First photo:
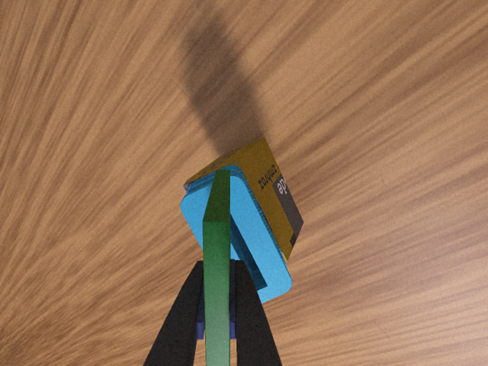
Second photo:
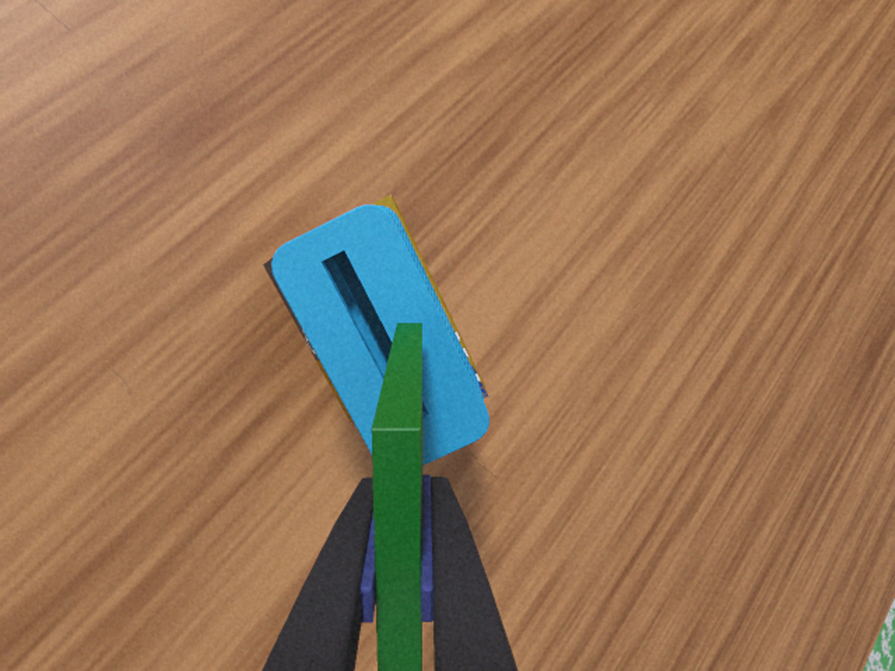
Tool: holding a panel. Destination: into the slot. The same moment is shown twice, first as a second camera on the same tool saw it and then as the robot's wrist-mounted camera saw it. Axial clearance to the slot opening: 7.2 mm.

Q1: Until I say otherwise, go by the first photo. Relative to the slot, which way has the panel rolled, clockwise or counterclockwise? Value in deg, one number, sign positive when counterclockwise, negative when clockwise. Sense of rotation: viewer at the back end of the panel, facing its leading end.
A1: -26
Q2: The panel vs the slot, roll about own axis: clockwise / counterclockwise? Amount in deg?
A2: clockwise, 26 deg
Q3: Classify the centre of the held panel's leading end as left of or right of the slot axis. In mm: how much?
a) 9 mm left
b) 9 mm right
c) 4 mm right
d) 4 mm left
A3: a
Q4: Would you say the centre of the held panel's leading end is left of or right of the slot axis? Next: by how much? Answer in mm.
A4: left, 9 mm
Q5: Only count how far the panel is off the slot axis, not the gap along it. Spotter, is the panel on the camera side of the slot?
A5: Yes
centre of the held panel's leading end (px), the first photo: (223, 220)
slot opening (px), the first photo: (241, 249)
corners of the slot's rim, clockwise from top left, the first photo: (214, 210), (226, 205), (267, 286), (256, 291)
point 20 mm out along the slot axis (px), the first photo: (243, 269)
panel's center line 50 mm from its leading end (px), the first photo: (219, 274)
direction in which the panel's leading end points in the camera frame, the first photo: [-0.02, -0.21, 0.98]
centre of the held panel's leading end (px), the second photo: (410, 415)
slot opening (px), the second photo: (376, 340)
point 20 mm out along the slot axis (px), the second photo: (369, 360)
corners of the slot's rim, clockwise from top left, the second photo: (321, 261), (344, 250), (429, 414), (407, 424)
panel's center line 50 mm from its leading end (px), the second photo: (403, 519)
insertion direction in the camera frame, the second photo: [-0.02, -0.21, 0.98]
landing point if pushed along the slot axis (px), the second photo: (411, 406)
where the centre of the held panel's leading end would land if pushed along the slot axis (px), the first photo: (224, 215)
